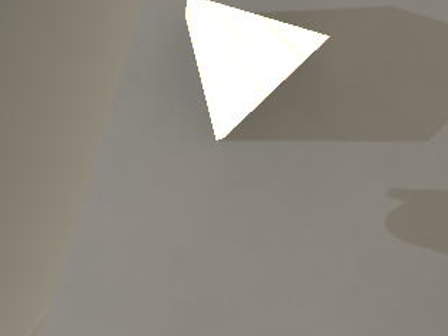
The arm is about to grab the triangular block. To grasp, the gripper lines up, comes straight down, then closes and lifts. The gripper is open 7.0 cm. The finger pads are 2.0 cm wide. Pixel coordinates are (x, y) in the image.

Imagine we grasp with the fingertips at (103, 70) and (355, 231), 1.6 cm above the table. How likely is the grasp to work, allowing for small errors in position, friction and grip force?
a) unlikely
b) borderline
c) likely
b
